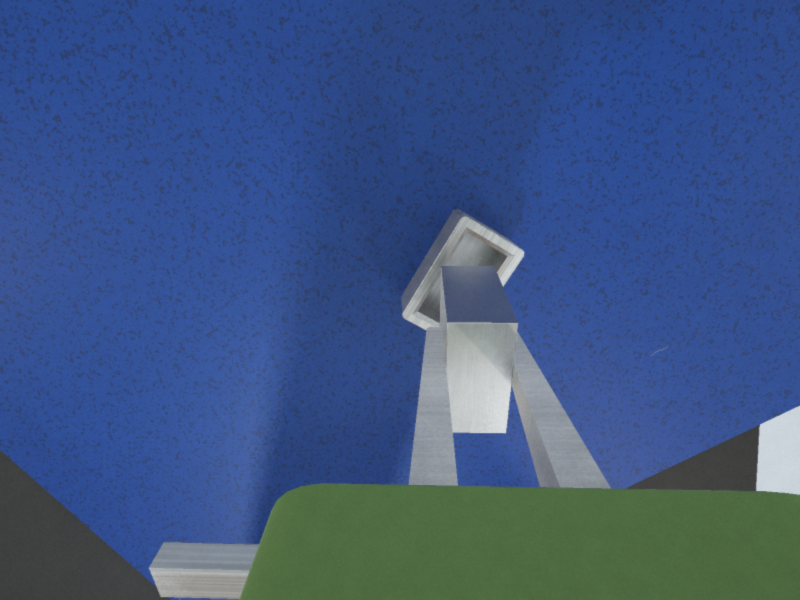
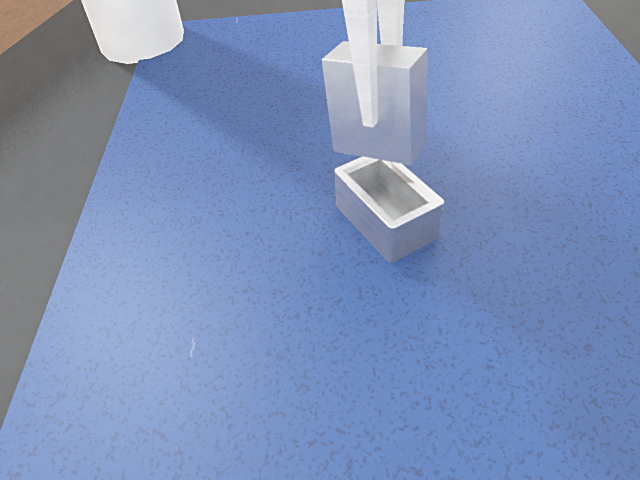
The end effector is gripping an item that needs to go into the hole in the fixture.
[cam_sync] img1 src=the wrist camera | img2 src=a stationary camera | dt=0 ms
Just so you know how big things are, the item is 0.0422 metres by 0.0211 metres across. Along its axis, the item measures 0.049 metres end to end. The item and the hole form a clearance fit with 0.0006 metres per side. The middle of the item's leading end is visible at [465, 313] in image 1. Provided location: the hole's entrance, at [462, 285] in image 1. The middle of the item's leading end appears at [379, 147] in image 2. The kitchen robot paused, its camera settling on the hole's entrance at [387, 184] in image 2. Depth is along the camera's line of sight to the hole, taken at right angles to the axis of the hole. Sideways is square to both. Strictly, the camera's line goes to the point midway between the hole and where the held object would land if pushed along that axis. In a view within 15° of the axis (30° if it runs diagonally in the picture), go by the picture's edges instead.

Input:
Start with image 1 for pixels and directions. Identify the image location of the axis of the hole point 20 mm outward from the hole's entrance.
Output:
[469, 299]

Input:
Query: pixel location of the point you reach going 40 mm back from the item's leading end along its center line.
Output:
[475, 366]

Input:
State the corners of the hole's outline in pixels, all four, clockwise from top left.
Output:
[467, 232], [508, 257], [457, 334], [417, 312]

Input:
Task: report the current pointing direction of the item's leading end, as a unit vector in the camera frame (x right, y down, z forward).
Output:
[0.03, -0.43, 0.90]

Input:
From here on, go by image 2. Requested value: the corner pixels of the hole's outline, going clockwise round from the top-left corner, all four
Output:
[347, 171], [380, 156], [429, 199], [394, 216]

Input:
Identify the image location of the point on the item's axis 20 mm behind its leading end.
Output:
[377, 111]

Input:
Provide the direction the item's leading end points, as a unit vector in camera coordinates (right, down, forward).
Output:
[0.13, 0.75, 0.65]

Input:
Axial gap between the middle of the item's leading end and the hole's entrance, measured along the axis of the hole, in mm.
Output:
21.6 mm

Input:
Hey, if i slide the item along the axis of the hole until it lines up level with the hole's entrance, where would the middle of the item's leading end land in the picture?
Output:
[378, 179]

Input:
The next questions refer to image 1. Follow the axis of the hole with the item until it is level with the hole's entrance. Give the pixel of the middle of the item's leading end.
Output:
[457, 297]

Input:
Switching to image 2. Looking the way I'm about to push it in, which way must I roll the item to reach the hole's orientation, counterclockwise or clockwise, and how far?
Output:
Clockwise, 30.9°.

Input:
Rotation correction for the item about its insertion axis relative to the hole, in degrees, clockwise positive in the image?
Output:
+30.9

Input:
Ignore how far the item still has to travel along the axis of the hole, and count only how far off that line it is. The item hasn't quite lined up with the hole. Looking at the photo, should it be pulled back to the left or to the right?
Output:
It should be pulled back to the right.

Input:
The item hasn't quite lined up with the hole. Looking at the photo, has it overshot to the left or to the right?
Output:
It has overshot to the left.

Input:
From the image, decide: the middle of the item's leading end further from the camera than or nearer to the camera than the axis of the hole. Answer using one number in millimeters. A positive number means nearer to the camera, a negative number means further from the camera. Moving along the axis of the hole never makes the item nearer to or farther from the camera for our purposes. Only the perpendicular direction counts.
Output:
-3.9

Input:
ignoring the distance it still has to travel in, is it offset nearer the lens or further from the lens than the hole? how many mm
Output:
further from the lens, 3.9 mm

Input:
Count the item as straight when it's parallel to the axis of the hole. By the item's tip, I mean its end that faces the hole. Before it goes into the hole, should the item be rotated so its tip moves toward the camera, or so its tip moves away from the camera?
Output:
It should be rotated so its tip moves away from the camera.

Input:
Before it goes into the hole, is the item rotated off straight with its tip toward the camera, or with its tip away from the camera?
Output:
It's rotated with its tip toward the camera.
